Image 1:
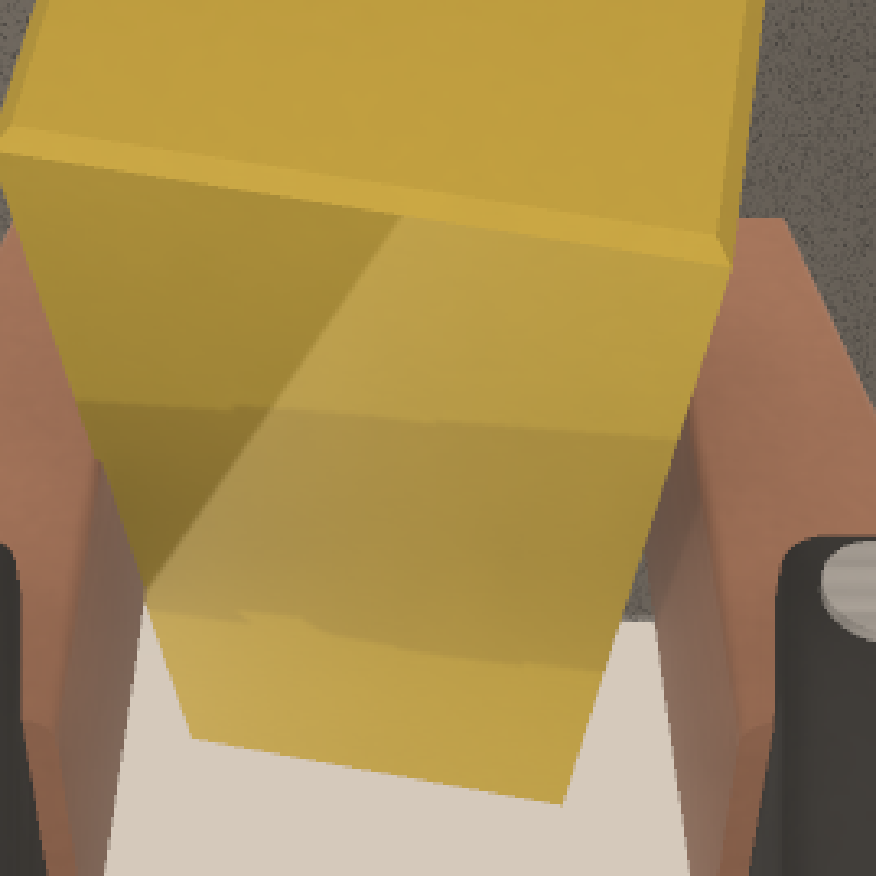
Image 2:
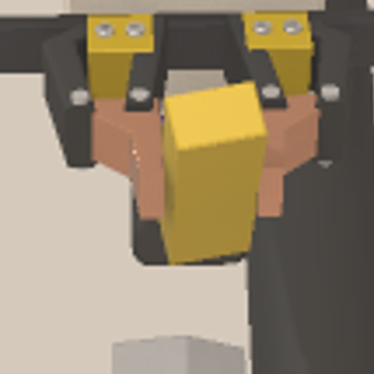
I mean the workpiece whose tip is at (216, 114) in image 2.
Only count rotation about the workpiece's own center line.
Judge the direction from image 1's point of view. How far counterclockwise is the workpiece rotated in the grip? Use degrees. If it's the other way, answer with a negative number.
-10
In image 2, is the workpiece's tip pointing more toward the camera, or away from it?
Toward
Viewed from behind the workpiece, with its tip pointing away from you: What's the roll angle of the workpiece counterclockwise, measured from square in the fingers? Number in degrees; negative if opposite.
-10
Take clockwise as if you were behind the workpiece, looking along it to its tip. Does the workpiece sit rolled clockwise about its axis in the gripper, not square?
Yes
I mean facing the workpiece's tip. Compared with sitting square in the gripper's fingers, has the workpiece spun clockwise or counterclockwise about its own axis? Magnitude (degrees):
10° counterclockwise
